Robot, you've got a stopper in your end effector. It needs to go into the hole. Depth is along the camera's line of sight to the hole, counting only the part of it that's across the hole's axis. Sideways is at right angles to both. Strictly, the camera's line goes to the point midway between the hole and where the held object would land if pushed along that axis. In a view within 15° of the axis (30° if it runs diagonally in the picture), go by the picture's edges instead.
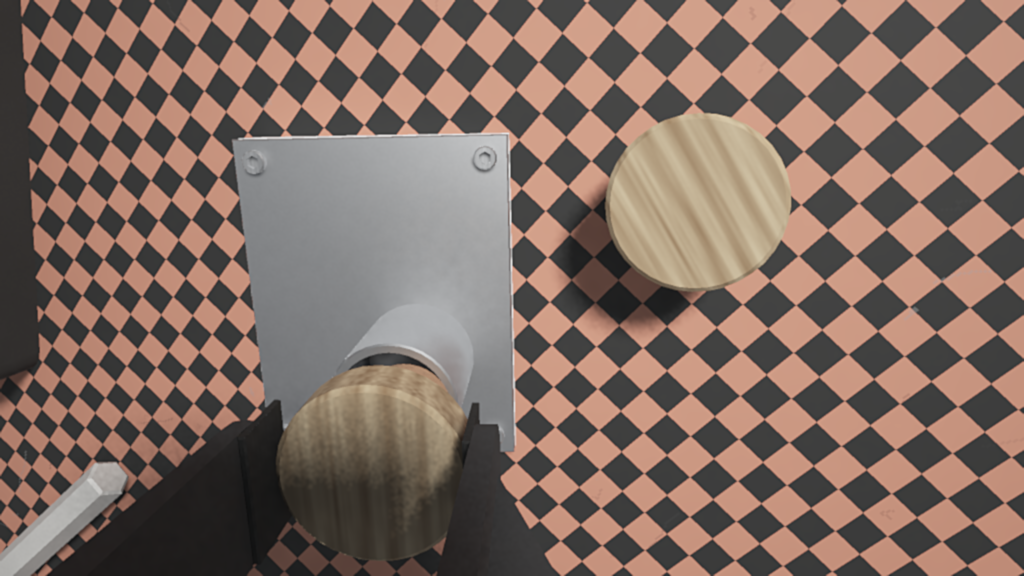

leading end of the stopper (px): [406, 406]
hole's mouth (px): [392, 406]
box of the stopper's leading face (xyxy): [361, 364, 451, 447]
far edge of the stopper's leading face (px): [387, 443]
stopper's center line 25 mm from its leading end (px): [377, 465]
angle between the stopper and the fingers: 0°
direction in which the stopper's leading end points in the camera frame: [0.05, -0.25, 0.97]
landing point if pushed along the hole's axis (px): [406, 406]

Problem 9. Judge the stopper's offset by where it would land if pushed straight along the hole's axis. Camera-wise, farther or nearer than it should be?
Nearer

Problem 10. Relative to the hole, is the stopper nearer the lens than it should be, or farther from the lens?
Nearer

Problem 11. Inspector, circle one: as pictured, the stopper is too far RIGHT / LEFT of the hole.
Right

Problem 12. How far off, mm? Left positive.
-2.7 mm
